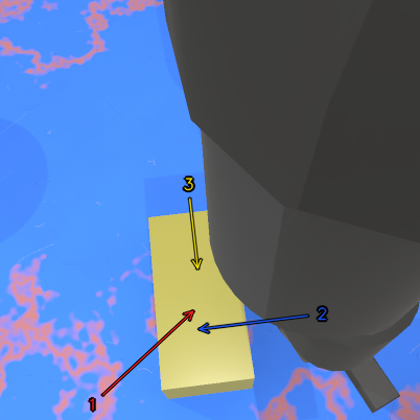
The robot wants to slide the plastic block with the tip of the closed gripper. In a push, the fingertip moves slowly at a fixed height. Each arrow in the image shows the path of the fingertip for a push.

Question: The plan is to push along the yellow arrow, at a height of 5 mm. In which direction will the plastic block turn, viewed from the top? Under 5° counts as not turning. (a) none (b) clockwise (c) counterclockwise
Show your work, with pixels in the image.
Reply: The push goes from (189, 198) to (197, 268).
In the image, it goes mostly down.
The center of mass is at (199, 301). Projected to the push's height, it's at (200, 307).
The push's line passes through the center of mass.
Pushing down, through the center of mass, slides it with almost no turn.
Answer: a
